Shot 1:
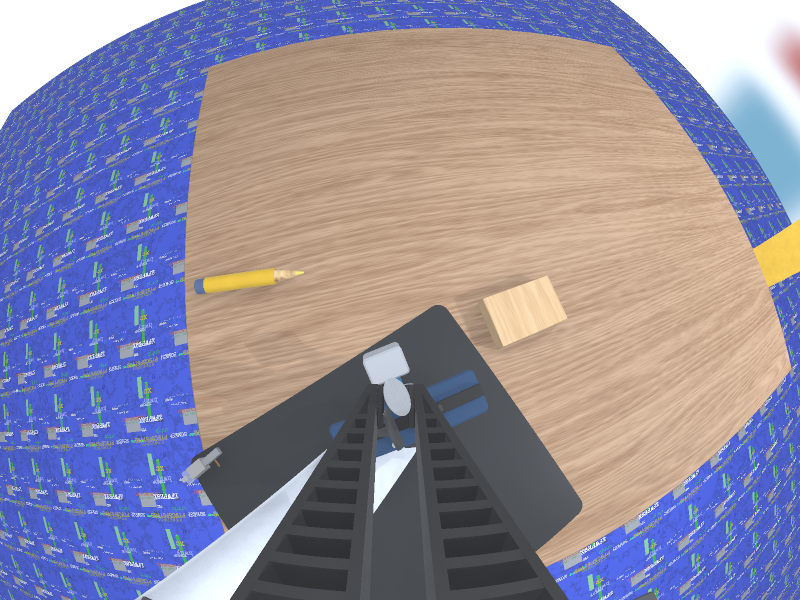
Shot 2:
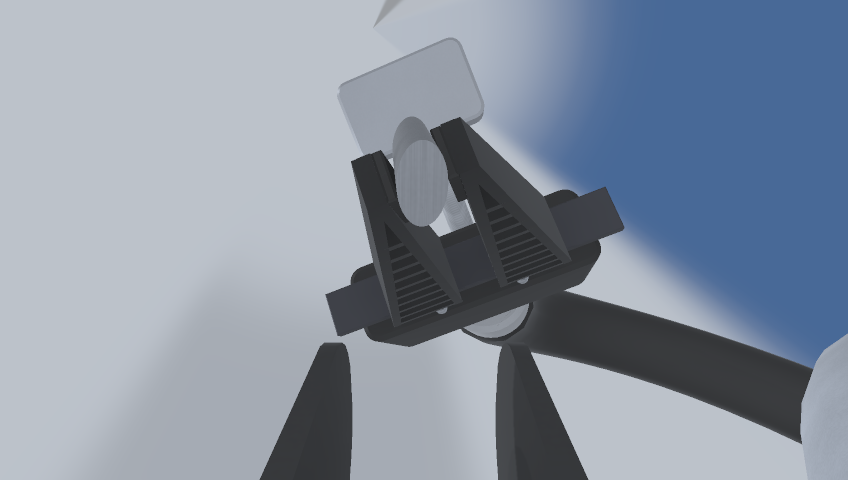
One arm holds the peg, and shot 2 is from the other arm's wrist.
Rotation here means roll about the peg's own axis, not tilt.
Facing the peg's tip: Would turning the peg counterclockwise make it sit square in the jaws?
yes

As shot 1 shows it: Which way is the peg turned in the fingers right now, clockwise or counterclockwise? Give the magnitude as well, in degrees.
counterclockwise, 22°

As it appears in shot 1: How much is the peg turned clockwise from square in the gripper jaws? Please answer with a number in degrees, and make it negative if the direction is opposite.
-22

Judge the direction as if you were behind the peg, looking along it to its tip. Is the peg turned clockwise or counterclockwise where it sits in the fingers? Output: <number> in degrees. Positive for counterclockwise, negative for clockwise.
22
